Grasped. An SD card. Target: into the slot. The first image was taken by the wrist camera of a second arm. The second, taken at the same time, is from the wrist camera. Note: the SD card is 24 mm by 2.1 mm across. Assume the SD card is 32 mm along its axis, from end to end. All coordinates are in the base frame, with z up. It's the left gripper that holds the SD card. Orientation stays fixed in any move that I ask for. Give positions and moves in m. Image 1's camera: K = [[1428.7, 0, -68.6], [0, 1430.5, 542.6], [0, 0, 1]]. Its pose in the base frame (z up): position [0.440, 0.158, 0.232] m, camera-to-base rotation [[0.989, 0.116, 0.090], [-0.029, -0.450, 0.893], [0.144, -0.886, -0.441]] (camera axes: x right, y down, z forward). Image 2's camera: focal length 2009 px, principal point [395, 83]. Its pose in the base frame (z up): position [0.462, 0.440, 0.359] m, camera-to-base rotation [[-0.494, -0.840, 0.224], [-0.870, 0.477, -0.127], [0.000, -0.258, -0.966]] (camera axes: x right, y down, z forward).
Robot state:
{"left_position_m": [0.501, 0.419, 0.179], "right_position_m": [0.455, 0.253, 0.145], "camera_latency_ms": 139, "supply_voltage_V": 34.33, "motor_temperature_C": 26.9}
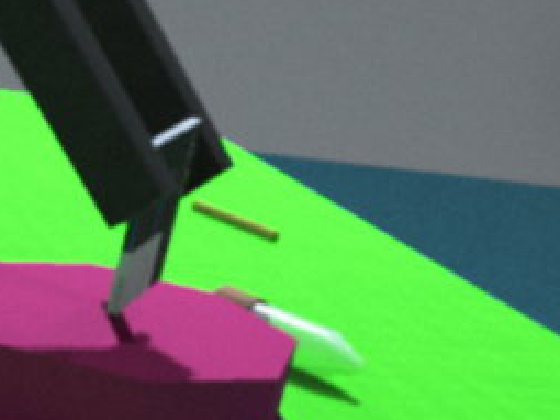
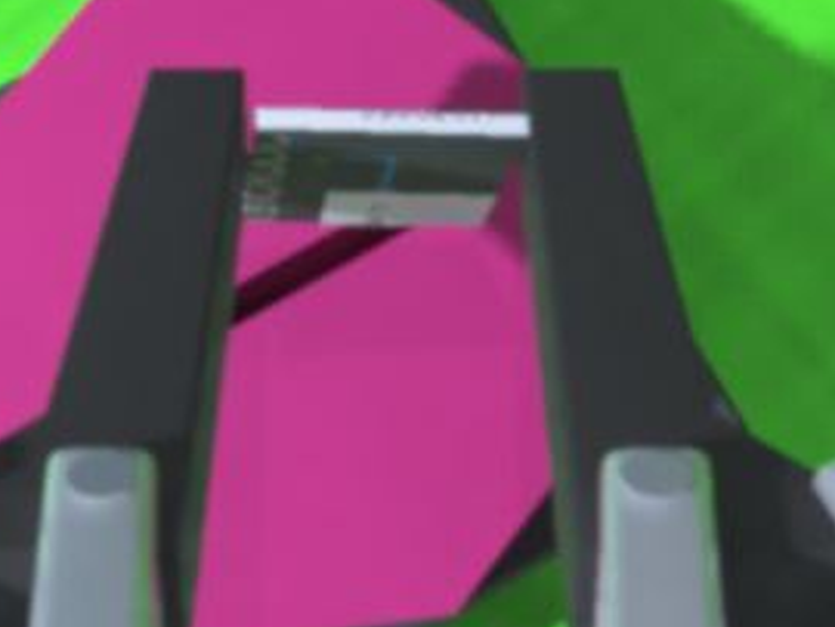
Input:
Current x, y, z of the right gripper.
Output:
[0.455, 0.253, 0.145]
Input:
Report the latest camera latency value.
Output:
139 ms
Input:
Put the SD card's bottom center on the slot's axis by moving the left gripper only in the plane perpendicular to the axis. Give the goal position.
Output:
[0.500, 0.426, 0.179]
